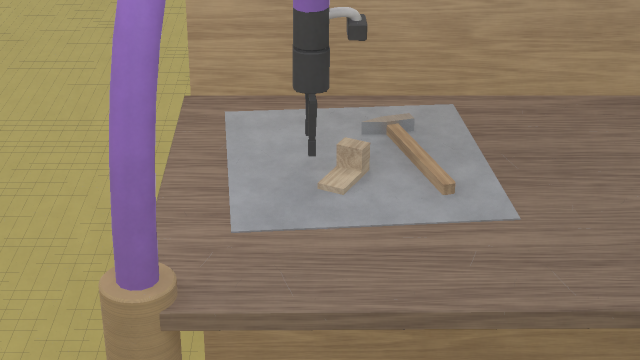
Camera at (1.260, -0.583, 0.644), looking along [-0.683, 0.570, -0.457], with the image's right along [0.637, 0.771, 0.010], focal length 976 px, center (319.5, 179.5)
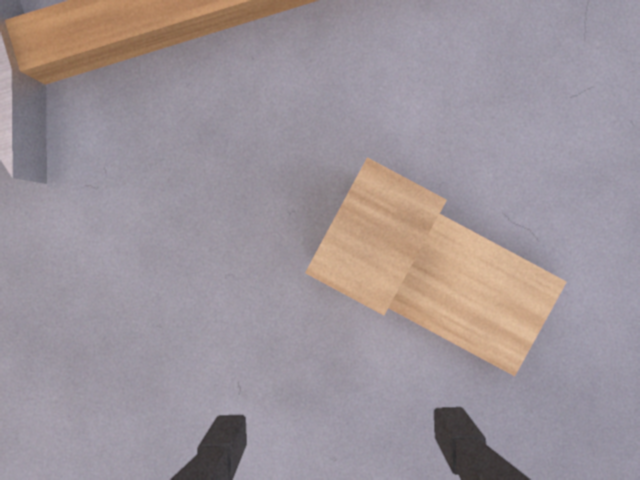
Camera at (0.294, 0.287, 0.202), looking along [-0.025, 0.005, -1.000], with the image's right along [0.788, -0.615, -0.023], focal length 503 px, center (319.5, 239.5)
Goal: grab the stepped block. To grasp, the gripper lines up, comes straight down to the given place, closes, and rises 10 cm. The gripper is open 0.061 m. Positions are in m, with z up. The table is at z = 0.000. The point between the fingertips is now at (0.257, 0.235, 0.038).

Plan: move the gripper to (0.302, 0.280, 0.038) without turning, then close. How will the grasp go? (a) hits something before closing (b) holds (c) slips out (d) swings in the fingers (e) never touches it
b
